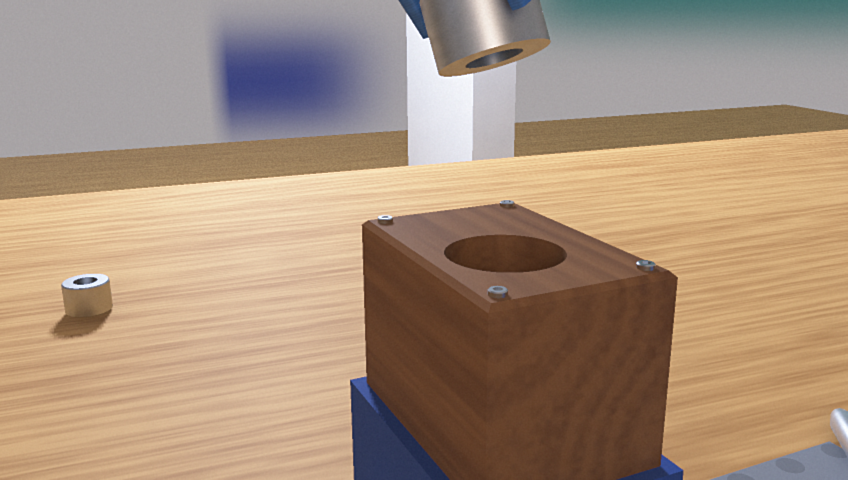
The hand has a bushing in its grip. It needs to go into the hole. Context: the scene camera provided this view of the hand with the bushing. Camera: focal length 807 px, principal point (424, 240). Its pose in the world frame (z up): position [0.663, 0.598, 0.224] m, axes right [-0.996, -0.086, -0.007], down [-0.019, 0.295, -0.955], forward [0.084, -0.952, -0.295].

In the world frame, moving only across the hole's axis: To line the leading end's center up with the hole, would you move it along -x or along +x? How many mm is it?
-x, 3.8 mm
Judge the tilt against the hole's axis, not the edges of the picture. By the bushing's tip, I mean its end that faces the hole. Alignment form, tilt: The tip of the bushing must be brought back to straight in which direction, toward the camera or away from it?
The tip must be brought back 15° away from the camera.
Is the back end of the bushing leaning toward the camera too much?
No
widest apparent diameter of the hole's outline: 123 px
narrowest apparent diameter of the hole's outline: 38 px
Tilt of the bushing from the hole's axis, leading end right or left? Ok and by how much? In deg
right, 16°
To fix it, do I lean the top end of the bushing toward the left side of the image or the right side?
Right side
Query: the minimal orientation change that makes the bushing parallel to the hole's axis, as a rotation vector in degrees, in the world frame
[-14, -16, 0]
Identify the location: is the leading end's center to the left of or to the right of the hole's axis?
left
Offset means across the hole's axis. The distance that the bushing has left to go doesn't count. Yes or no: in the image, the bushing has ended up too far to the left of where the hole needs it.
Yes
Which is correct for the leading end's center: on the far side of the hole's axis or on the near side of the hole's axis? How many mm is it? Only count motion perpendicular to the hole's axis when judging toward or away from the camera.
far side, 3.9 mm
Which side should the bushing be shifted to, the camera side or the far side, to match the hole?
The camera side, 3.9 mm.
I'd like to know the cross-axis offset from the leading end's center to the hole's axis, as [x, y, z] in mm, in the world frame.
[-3.8, 4.0, 0.0]
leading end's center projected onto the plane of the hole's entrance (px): (490, 247)
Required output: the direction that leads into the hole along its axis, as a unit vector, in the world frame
[0.00, 0.00, -1.00]
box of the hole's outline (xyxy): [444, 234, 566, 272]
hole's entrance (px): (505, 252)
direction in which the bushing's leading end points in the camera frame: [0.26, 0.97, 0.02]
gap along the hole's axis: 49.7 mm
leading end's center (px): (494, 58)
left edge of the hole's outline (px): (444, 250)
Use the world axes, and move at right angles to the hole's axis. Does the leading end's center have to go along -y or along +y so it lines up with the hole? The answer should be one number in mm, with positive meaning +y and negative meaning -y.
+4.0
